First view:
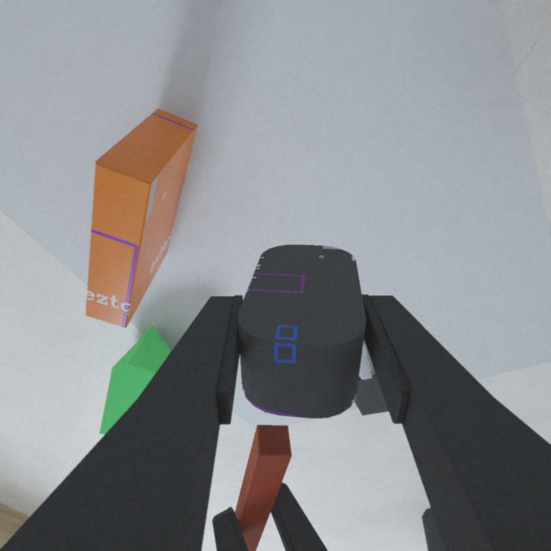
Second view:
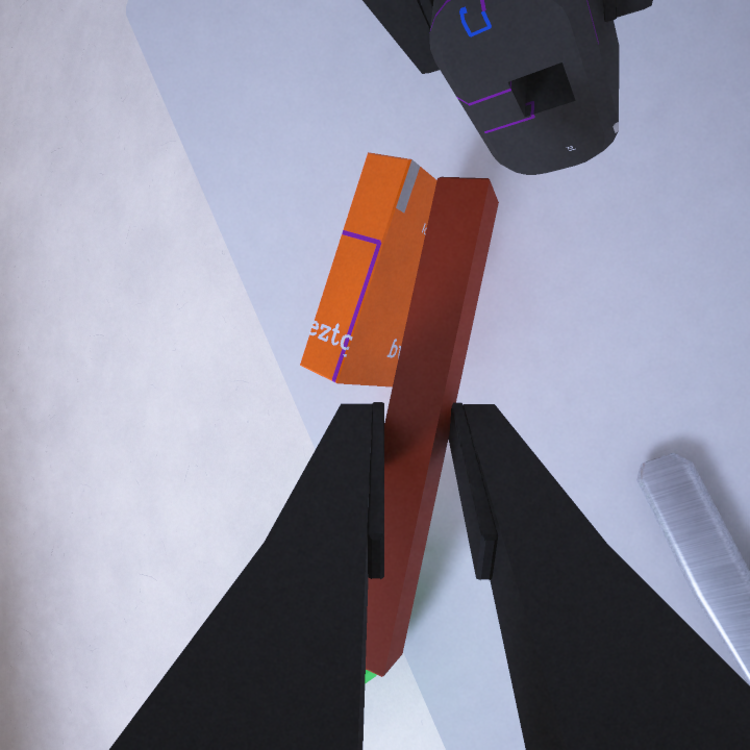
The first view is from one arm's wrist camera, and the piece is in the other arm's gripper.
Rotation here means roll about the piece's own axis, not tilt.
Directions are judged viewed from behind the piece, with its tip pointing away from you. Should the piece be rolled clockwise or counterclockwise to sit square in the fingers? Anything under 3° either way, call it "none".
Clockwise
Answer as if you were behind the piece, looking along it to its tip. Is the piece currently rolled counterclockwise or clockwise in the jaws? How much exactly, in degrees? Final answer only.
Counterclockwise, 22°
